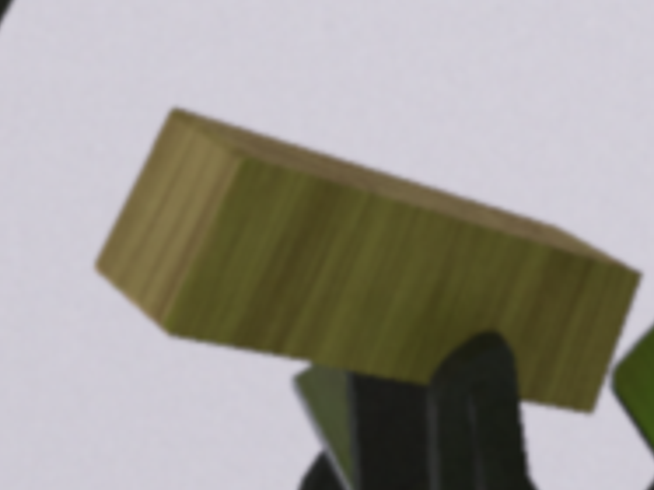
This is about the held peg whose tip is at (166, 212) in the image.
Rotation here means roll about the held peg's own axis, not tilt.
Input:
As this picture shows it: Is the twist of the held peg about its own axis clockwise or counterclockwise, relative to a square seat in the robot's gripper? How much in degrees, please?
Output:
21 degrees counterclockwise

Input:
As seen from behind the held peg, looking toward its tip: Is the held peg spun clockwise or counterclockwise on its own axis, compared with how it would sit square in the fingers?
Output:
clockwise

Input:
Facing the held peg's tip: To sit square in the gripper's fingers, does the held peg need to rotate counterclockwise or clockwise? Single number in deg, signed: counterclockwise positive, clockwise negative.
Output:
-21

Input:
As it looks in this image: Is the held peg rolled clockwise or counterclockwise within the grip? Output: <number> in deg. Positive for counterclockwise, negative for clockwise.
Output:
21
